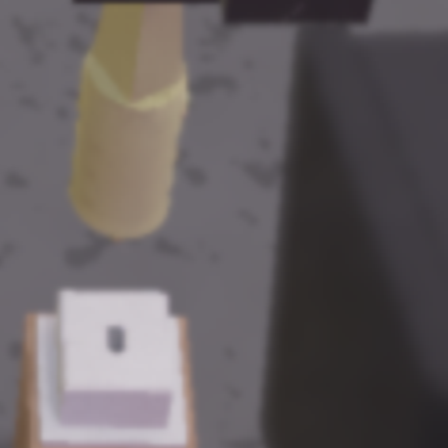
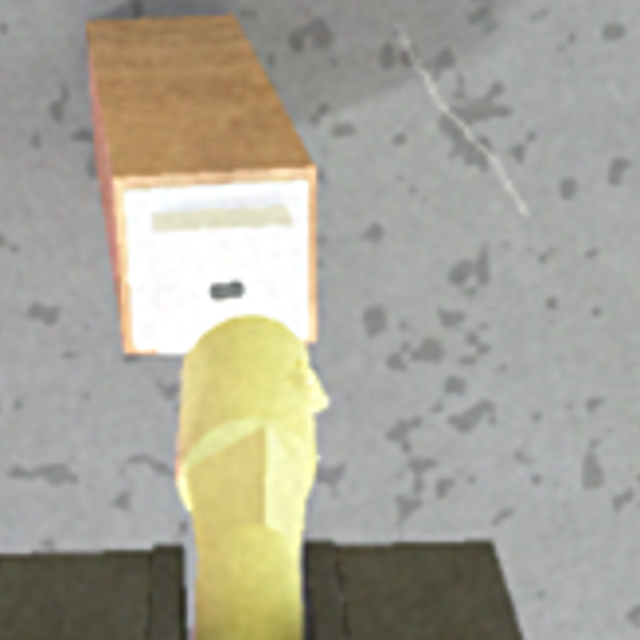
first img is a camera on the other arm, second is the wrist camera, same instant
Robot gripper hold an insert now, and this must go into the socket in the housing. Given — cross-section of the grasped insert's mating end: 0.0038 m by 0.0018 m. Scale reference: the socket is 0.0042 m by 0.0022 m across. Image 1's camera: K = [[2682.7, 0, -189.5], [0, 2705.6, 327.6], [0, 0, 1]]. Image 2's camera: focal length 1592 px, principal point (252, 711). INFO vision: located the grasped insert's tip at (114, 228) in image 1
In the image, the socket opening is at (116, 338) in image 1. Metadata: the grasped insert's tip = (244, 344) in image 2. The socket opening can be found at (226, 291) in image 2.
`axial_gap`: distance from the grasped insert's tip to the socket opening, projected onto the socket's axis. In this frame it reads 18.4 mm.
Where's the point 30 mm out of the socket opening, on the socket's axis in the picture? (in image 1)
(142, 148)
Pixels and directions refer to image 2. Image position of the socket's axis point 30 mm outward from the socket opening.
(267, 419)
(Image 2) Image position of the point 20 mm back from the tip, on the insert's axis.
(245, 440)
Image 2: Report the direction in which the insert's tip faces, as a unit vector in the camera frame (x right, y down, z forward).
[-0.01, -0.56, 0.83]
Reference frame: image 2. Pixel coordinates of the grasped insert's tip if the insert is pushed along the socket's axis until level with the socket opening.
(221, 272)
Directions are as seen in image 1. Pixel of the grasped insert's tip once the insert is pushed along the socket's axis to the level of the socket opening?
(99, 341)
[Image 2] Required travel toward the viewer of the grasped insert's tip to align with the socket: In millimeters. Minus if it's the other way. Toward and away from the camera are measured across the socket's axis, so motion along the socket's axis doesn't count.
-1.9
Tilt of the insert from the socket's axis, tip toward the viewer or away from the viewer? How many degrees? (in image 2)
3° away
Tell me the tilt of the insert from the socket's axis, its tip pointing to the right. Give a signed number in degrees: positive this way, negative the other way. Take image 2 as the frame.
6
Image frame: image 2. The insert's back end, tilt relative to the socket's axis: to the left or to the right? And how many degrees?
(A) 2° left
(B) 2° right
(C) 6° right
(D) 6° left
D
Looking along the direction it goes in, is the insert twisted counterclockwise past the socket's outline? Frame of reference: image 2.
Yes.
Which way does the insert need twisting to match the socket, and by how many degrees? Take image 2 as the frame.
Clockwise, 30°
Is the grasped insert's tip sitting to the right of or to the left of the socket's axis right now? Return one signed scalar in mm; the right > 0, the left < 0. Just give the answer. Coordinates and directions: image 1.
-1.8
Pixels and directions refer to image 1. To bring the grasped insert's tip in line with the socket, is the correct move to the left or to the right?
right
